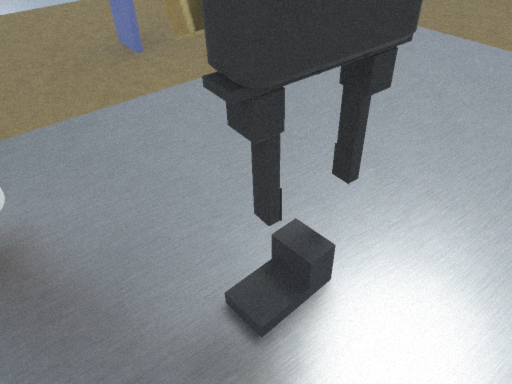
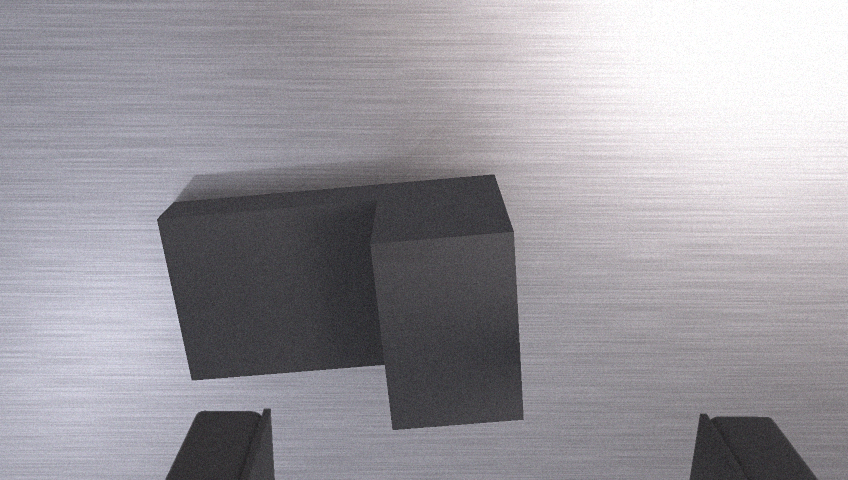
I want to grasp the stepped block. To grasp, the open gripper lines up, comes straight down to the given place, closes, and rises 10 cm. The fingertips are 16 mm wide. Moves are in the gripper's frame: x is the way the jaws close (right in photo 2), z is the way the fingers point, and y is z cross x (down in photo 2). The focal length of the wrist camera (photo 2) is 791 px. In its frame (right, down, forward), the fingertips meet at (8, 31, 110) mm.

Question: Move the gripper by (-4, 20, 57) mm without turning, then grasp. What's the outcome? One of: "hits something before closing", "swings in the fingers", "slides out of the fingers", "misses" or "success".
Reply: success

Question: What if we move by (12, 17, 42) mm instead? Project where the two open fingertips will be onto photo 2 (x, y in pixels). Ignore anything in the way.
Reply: (375, 404) and (671, 407)

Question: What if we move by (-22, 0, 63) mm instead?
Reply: (219, 278) and (491, 281)

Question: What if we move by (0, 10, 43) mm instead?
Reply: (314, 369) and (613, 372)

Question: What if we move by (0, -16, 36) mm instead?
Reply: (304, 256) and (636, 260)
